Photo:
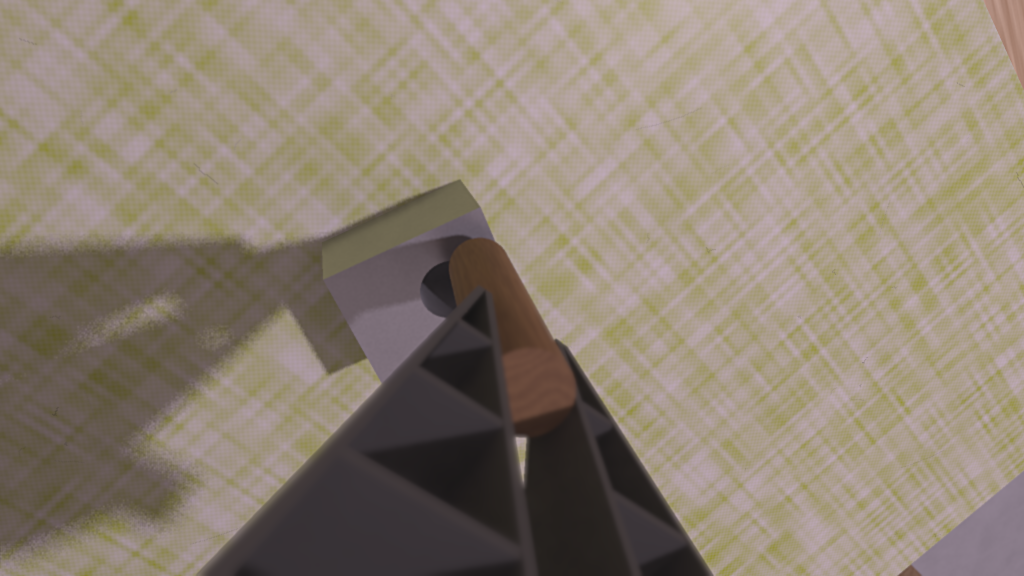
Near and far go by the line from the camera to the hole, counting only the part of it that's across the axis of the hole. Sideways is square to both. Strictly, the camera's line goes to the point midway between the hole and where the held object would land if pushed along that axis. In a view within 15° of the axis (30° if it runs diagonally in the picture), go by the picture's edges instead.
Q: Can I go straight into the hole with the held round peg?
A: No. Tilt the held round peg's back end 3° to the right and 7° away from the viewer, pivoting on its tip. Shift the held round peg 8.9 mm to the left and 5.4 mm away from the viewer. Then slide it straight in.
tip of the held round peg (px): (479, 267)
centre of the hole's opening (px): (451, 289)
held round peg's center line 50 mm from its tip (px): (507, 341)
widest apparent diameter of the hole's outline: 62 px
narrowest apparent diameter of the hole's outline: 56 px
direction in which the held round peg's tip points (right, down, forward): [-0.14, -0.29, 0.95]
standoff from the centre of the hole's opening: 7.7 mm
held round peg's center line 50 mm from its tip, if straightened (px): (534, 362)
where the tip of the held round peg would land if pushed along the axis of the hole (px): (473, 256)
